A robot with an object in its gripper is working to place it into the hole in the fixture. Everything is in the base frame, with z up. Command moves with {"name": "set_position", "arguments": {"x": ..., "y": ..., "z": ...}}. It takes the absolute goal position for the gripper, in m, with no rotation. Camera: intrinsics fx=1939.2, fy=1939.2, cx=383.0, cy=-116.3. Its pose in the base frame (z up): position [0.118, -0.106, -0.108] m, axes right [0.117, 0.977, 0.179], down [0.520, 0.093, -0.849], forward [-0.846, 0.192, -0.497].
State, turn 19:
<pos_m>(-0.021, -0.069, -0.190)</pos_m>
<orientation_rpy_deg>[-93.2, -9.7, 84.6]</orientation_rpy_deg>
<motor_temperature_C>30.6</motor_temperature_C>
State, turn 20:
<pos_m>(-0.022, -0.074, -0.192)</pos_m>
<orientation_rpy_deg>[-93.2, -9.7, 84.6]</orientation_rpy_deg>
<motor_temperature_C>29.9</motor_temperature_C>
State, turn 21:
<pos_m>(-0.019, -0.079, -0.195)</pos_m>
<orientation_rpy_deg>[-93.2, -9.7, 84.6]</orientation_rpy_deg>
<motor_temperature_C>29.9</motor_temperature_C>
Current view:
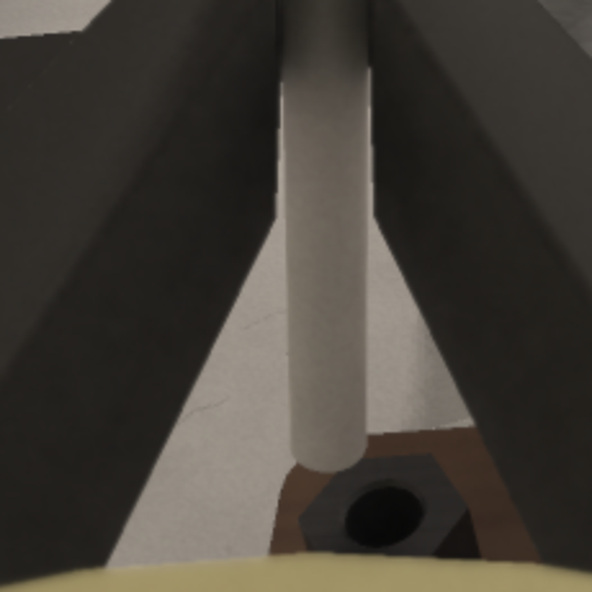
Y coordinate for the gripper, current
-0.079 m

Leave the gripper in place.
{"name": "set_position", "arguments": {"x": -0.019, "y": -0.079, "z": -0.195}}

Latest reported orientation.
[-93.2, -9.7, 84.6]

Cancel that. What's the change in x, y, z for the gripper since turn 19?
(0.002, -0.010, -0.005)
